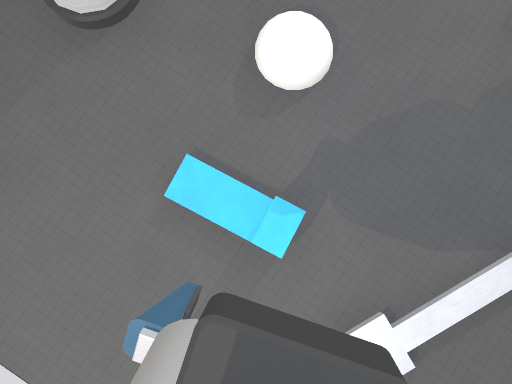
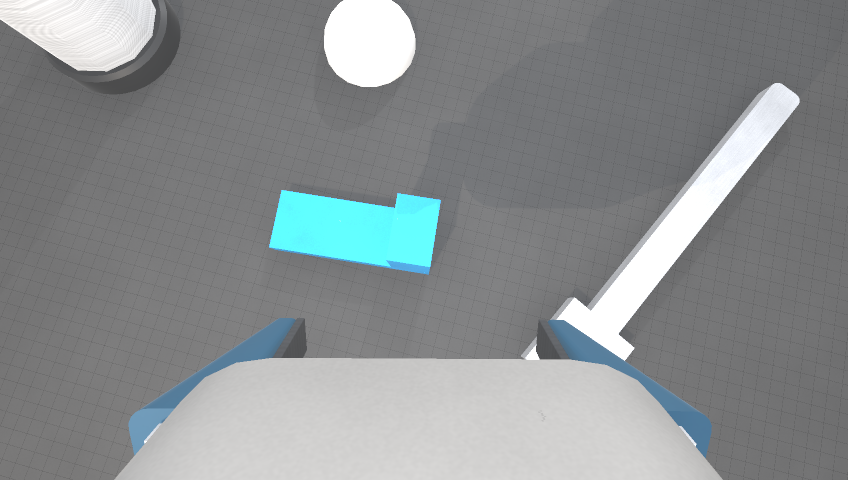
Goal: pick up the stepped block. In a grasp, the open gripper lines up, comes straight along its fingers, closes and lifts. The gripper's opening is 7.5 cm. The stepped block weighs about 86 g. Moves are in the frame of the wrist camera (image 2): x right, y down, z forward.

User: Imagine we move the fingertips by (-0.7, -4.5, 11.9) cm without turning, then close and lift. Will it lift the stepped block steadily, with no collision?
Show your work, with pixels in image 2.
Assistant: Open fingertips: (348, 215) and (473, 216)
Their height above the table: 4.1 cm
Way in: clear.
The fingers overlap it by 1.6 cm from their tips.
Width at the pads: 2.7 cm
Once gripped, the pads press on it head-on.
Weight: about 86 g
Center of mass: (378, 233)
The pads can hold that.
Answer: Yes

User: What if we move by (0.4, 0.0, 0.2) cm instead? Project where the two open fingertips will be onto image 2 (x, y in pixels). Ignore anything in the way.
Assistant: (320, 332) and (547, 333)

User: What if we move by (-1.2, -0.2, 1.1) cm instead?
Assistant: (279, 322) and (493, 323)

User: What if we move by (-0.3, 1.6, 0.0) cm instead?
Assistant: (297, 383) and (528, 384)

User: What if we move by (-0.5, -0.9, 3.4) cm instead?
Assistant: (315, 292) and (501, 293)
